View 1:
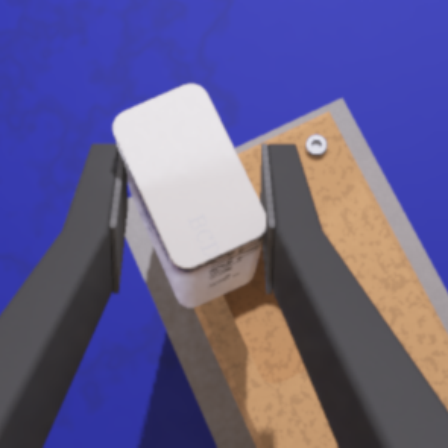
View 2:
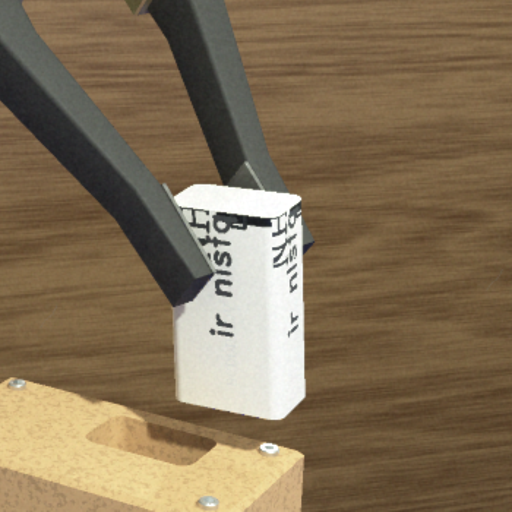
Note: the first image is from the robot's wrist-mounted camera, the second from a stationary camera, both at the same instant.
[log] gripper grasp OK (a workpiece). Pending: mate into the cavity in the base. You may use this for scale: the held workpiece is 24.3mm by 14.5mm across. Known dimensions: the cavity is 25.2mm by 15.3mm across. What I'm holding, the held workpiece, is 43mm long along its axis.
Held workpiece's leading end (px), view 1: (192, 231)
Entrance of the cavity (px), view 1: (274, 305)
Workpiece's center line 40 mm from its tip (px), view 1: (189, 178)
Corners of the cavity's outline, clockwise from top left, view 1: (206, 260), (281, 224), (344, 351), (266, 389)
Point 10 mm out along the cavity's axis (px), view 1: (273, 296)
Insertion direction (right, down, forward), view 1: [0.08, 0.35, 0.93]
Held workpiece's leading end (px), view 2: (240, 397)
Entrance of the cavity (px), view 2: (150, 440)
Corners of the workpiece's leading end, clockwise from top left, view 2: (171, 400), (202, 373), (308, 393), (280, 422)
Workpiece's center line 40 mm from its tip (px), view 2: (234, 213)
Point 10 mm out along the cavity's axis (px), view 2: (152, 395)
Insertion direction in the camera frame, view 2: [-0.02, 0.97, 0.23]
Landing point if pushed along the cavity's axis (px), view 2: (237, 445)
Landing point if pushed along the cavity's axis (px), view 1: (197, 243)
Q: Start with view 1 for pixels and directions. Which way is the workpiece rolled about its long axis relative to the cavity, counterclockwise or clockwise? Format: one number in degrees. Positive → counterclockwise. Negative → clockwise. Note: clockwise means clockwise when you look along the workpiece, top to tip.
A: 0
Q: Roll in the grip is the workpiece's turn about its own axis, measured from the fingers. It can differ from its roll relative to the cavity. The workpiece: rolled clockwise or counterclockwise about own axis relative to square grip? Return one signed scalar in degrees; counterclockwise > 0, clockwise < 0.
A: 25
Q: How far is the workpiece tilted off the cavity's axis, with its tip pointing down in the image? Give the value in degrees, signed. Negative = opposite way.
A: -1
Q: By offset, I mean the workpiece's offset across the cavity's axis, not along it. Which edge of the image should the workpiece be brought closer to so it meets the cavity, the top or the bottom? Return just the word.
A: bottom
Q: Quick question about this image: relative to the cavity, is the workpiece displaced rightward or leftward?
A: It's displaced leftward.
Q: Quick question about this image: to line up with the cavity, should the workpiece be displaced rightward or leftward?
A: It should be displaced rightward.
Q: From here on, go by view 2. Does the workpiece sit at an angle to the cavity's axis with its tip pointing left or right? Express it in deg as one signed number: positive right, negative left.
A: 4
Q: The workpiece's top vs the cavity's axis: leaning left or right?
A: Left
